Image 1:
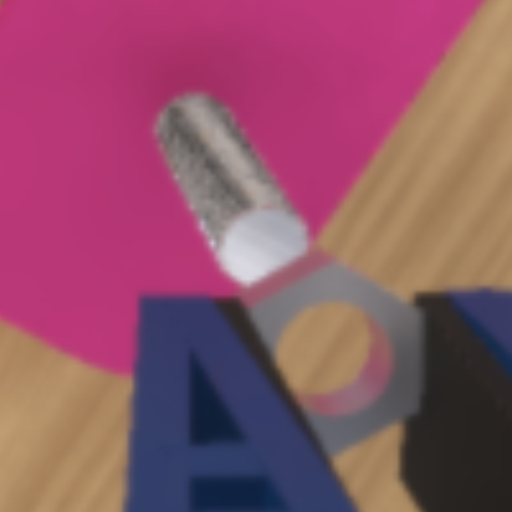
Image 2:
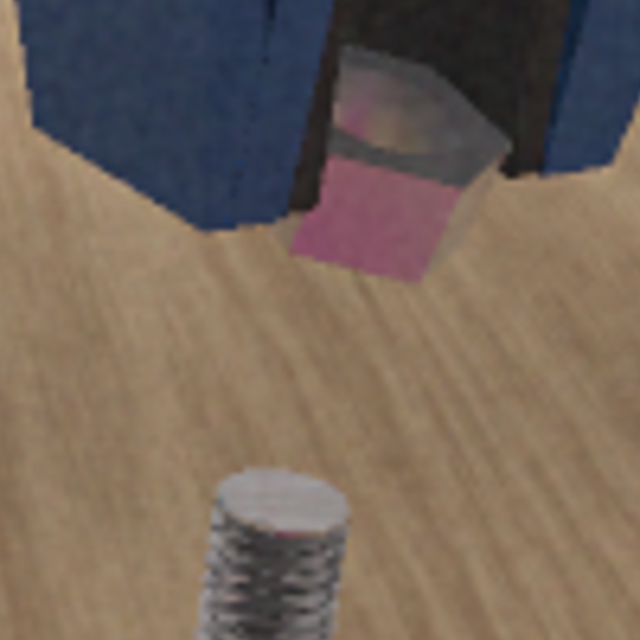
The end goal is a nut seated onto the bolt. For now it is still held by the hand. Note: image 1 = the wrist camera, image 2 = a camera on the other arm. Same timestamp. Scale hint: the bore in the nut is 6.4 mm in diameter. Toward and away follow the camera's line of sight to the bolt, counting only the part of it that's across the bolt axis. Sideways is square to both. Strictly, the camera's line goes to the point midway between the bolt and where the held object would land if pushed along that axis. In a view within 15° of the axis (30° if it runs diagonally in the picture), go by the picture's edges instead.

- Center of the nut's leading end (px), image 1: (314, 340)
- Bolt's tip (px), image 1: (264, 248)
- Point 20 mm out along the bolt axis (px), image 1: (356, 401)
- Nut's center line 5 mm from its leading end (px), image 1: (333, 358)
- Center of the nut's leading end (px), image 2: (339, 210)
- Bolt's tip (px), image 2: (283, 497)
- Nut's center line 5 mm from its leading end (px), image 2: (382, 111)
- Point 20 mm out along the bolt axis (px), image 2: (344, 61)
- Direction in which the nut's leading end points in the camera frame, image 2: [-0.24, 0.81, 0.53]
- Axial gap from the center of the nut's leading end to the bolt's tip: 13.5 mm
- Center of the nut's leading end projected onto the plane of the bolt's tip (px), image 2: (298, 499)
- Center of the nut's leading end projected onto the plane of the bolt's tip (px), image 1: (257, 243)

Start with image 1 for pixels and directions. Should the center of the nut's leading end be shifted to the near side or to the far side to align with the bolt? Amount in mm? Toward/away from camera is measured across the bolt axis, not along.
Far side, 0.6 mm

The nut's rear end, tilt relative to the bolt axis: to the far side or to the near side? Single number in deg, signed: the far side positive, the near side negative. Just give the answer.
-16

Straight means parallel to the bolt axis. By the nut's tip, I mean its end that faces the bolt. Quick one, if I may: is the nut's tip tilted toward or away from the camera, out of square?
Away
